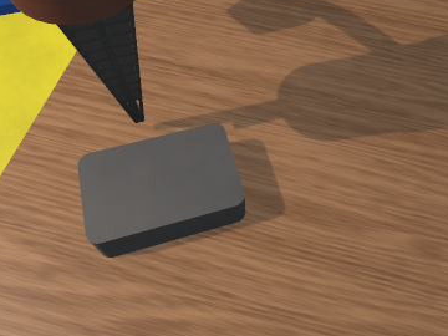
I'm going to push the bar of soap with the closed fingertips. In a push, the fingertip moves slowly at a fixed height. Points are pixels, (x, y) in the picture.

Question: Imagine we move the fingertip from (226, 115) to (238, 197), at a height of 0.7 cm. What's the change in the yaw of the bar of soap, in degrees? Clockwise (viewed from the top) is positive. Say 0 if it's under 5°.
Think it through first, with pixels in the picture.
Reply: In the picture, it goes mostly down.
The center of mass is at (164, 188). Projected to the push's height, it's at (165, 192).
The push's line passes right of the center of mass.
Pushing down, right of the center of mass, turns it clockwise.
Answer: 32
